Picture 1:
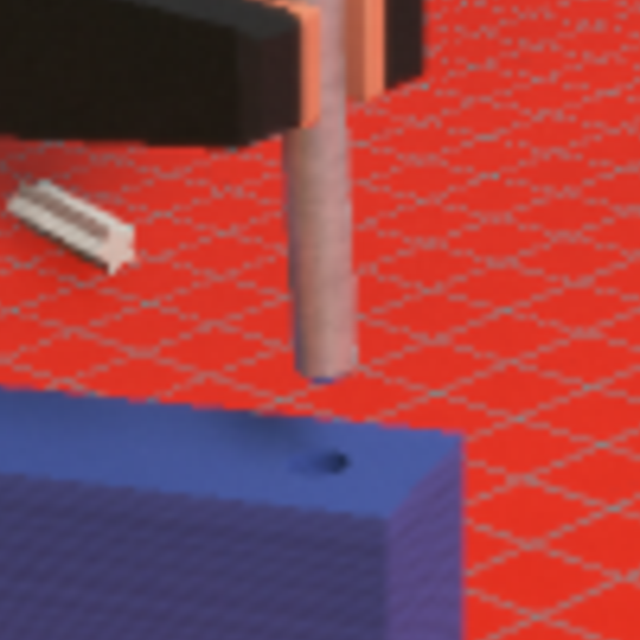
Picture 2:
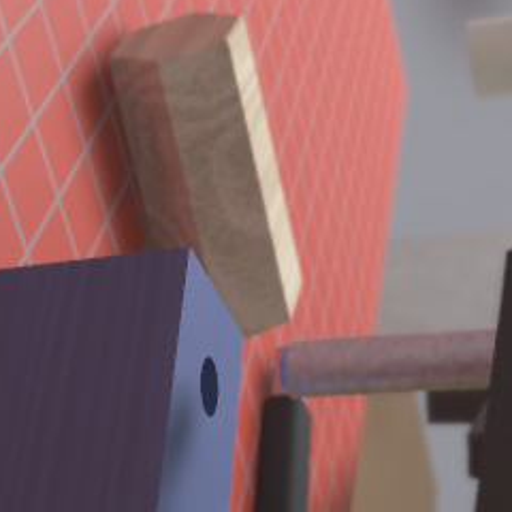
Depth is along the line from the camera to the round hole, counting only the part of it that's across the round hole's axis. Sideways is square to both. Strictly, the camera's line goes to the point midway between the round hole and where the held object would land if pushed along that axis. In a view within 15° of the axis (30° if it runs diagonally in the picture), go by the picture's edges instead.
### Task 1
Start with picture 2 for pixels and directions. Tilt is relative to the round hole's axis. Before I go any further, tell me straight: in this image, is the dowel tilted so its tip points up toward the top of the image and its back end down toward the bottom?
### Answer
Yes

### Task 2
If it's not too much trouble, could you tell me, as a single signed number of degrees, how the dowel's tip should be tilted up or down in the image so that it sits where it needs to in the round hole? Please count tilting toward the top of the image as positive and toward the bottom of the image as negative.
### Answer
-2°

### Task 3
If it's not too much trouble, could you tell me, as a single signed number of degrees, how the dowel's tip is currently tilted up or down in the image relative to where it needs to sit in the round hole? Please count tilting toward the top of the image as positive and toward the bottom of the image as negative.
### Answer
+2°

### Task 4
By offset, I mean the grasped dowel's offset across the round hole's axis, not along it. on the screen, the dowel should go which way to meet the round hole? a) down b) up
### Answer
a

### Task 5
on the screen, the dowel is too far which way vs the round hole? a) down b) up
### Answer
b
